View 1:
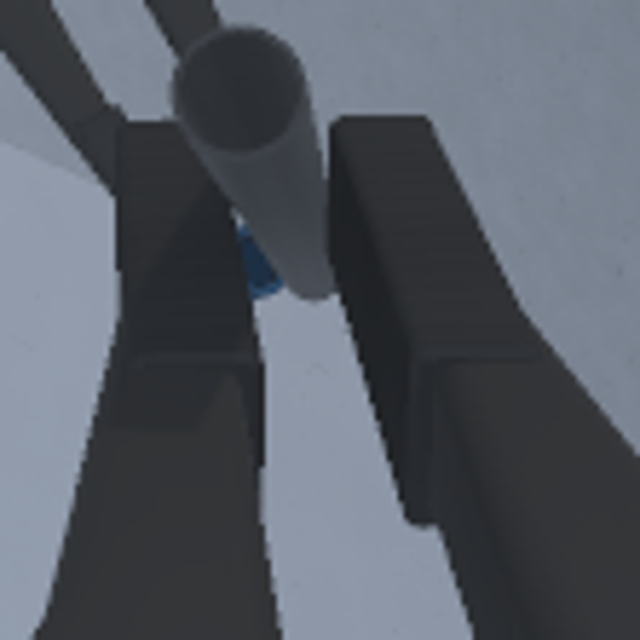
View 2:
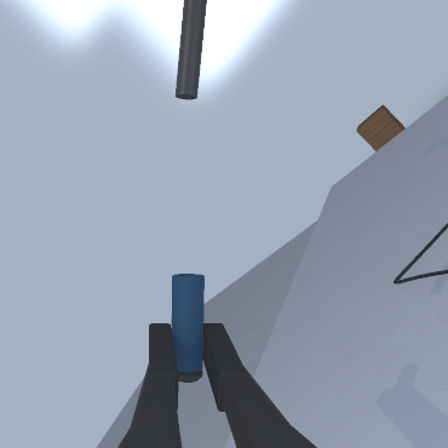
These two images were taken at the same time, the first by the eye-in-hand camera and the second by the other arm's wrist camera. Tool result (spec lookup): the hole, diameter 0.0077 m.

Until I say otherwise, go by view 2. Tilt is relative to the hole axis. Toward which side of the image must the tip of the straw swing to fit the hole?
Right

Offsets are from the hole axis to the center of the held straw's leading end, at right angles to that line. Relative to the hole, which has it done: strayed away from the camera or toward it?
away
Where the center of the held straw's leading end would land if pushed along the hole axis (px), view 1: (279, 283)
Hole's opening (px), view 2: (188, 275)
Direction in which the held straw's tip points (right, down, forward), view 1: [0.13, 0.19, 0.97]

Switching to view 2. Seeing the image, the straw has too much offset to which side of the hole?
The left

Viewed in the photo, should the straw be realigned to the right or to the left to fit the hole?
Right
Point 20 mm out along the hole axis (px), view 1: (266, 253)
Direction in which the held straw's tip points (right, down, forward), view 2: [-0.08, 0.97, 0.23]
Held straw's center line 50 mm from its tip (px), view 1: (294, 224)
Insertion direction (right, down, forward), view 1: [0.01, 0.15, 0.99]
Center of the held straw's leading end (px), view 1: (313, 269)
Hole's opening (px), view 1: (258, 259)
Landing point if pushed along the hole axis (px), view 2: (184, 273)
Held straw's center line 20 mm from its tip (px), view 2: (192, 26)
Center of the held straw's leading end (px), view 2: (186, 97)
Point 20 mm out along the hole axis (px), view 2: (189, 212)

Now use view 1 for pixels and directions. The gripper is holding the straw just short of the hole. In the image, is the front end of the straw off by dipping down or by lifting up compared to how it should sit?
down

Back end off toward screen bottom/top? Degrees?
Toward screen top, 2°
